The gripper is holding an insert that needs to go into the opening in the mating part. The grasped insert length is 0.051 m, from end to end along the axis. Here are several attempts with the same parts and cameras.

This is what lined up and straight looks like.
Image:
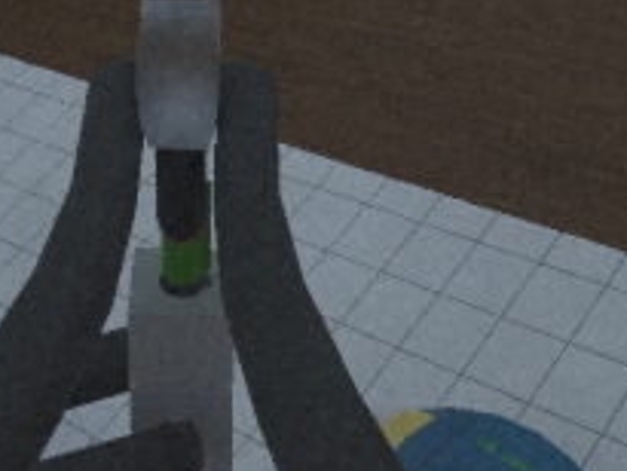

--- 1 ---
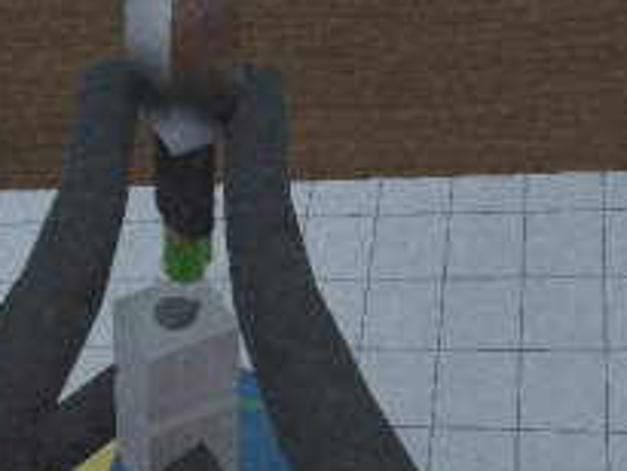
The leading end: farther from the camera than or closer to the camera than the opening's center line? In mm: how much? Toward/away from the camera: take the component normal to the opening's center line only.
1.9 mm closer
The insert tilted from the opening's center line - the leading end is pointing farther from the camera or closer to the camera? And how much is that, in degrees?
0.0°
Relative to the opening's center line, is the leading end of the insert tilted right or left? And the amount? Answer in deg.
0.0°
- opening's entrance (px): [175, 312]
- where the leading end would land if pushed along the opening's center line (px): [185, 326]

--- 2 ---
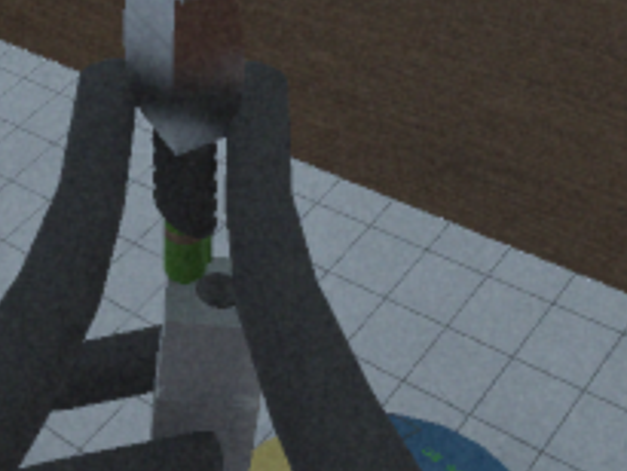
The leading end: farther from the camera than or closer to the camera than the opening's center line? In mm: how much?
1.8 mm farther
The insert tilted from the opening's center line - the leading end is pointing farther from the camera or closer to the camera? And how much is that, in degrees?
0.3° closer
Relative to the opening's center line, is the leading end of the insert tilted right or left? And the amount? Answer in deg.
5.8° right
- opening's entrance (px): [219, 290]
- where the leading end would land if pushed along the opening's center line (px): [184, 271]

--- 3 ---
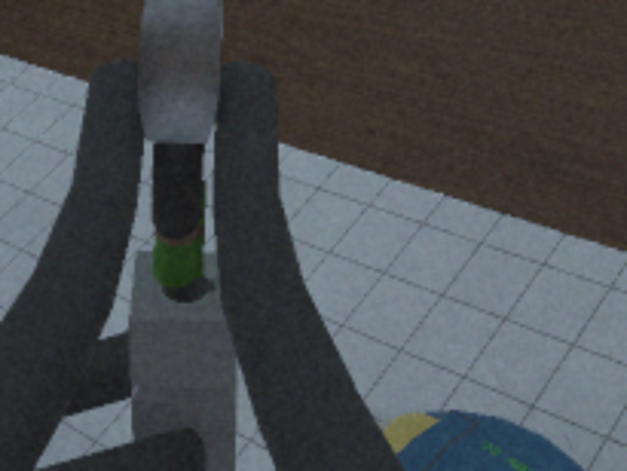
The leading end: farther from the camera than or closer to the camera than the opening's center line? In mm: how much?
1.3 mm farther
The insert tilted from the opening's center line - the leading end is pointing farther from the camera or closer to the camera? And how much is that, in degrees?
3.8° closer
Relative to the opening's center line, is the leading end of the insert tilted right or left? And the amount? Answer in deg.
2.1° left
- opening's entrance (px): [185, 285]
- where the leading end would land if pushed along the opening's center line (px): [174, 276]

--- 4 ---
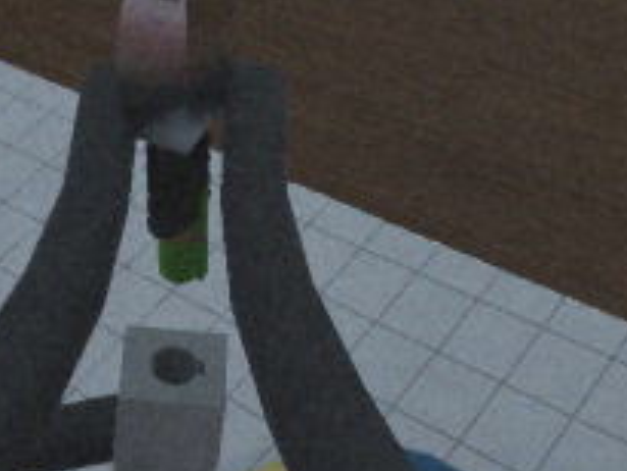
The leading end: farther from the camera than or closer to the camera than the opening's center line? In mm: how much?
6.0 mm farther
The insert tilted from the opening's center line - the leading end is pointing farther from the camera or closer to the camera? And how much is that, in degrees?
0.7° closer
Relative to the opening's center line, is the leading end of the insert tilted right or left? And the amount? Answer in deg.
5.3° right
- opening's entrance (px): [174, 365]
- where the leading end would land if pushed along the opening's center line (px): [174, 318]

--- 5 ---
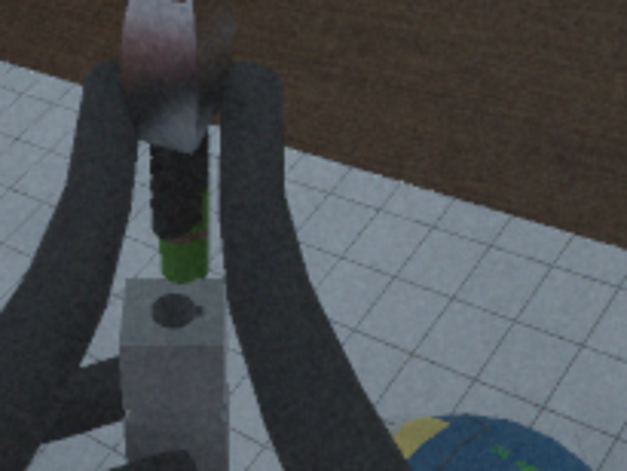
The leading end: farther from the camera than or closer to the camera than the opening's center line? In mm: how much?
0.6 mm farther
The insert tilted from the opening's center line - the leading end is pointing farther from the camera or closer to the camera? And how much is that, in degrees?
0.0°
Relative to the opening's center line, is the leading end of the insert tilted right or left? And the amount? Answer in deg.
1.5° left
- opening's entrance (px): [173, 310]
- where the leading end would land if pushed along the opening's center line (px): [182, 305]

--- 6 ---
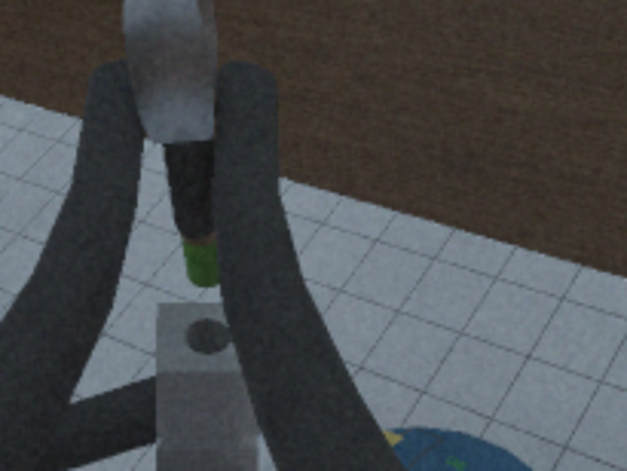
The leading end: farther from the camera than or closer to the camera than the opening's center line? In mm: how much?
0.0 mm
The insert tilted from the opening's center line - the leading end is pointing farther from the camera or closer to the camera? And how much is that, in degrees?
4.4° closer
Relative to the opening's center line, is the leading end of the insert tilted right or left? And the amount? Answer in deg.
8.1° right
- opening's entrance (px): [207, 336]
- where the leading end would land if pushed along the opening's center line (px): [207, 336]
